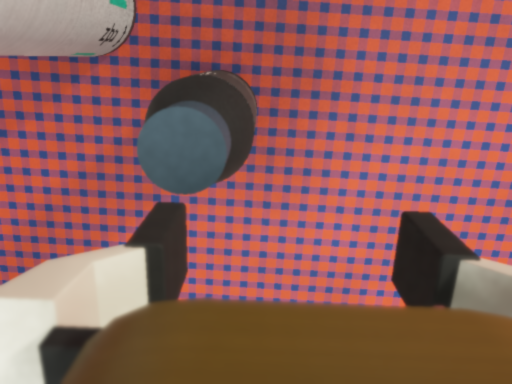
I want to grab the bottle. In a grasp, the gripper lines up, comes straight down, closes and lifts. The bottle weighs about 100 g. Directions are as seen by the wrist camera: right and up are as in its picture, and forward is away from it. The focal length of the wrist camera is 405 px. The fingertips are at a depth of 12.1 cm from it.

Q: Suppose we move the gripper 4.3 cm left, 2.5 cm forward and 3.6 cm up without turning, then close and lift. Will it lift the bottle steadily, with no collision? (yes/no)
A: yes

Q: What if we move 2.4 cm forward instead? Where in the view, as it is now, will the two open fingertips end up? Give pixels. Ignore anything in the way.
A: (198, 231) and (372, 238)

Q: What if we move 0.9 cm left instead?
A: (157, 239) and (365, 247)

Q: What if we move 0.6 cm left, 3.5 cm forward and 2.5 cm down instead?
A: (187, 294) and (348, 301)

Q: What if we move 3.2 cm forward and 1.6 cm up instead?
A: (201, 186) and (366, 192)
